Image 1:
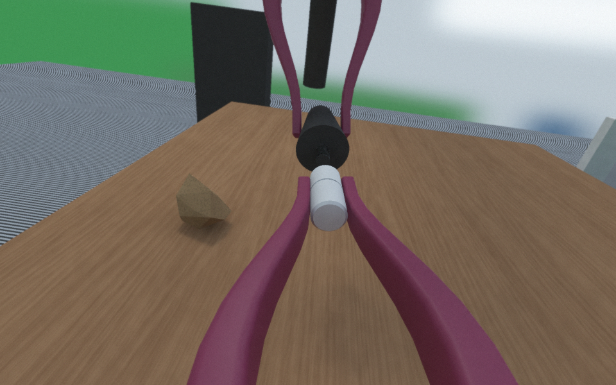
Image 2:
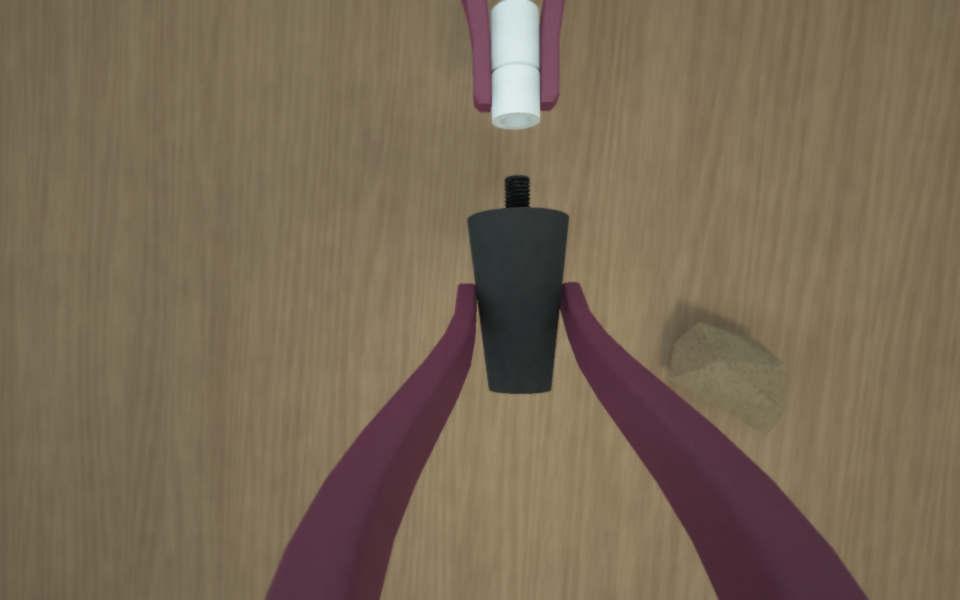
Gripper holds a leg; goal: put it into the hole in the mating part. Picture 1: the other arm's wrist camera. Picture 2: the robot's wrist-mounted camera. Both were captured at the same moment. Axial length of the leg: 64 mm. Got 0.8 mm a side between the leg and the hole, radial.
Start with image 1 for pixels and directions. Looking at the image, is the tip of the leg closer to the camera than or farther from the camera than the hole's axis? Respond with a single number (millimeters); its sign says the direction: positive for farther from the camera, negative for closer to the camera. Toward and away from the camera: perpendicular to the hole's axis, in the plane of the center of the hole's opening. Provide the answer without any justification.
-1.5

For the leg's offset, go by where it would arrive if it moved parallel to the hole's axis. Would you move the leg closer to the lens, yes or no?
No

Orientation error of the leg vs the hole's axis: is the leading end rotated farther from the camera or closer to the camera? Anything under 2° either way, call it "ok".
farther
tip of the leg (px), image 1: [323, 161]
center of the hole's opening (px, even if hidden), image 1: [325, 178]
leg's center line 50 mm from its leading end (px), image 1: [320, 125]
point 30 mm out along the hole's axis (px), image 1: [322, 154]
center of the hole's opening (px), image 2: [515, 121]
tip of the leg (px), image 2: [517, 178]
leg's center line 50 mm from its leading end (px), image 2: [519, 342]
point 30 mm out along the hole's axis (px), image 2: [517, 218]
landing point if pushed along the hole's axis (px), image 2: [516, 119]
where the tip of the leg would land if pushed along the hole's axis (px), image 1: [324, 176]
